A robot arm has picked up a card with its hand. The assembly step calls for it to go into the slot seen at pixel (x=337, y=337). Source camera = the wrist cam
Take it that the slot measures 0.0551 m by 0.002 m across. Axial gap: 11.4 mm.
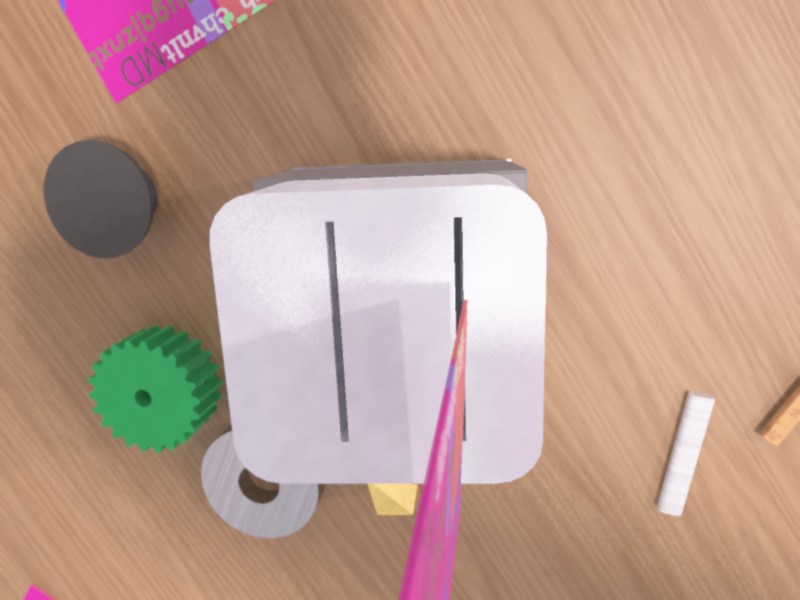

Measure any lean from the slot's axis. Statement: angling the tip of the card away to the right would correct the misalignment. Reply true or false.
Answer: false
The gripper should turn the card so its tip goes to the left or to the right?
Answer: So the tip goes to the left.
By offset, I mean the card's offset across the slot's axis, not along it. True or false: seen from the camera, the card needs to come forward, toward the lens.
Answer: True
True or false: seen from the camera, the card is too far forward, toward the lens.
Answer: False
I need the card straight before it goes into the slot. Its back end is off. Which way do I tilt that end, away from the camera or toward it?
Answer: Toward the camera.
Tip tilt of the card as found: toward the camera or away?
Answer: As found, the tip is tilted 5° toward the camera.
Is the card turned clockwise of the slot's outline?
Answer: Yes.
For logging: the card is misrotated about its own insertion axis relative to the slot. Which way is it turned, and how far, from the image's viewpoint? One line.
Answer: clockwise 3 degrees
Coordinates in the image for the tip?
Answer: (461, 413)
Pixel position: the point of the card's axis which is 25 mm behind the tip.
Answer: (451, 479)
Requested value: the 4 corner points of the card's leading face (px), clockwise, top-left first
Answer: (463, 305), (468, 305), (459, 509), (456, 509)
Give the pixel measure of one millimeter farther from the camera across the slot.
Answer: 4.0
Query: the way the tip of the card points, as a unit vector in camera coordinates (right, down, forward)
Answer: [0.17, -0.32, 0.93]
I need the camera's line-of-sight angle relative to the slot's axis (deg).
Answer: 21
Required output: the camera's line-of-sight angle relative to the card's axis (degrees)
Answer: 29
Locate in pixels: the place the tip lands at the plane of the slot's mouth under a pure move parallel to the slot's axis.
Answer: (460, 393)
